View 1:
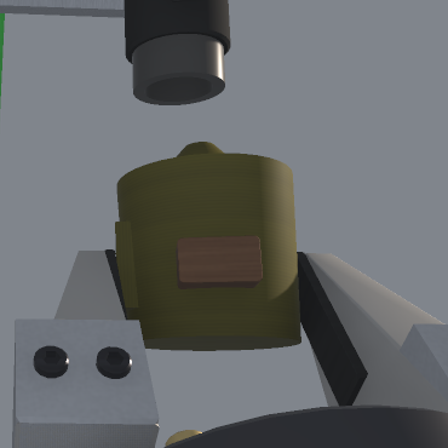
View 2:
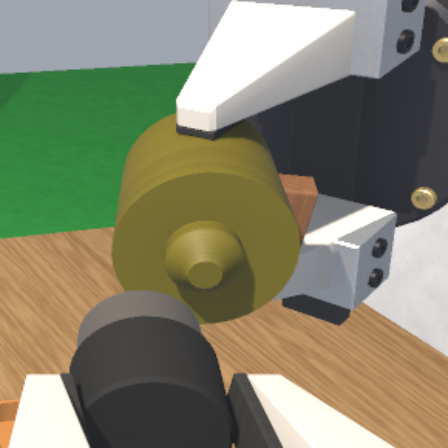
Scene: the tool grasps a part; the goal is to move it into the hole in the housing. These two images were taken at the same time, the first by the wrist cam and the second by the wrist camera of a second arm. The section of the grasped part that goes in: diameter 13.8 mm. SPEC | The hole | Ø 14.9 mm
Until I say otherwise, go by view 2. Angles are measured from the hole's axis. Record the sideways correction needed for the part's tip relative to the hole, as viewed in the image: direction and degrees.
Right, 5°
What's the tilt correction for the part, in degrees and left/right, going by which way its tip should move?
5° right
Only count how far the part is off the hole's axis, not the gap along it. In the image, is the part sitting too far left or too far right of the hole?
Right
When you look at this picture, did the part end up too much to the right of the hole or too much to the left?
right
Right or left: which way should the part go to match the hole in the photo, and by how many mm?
Left, 12.8 mm
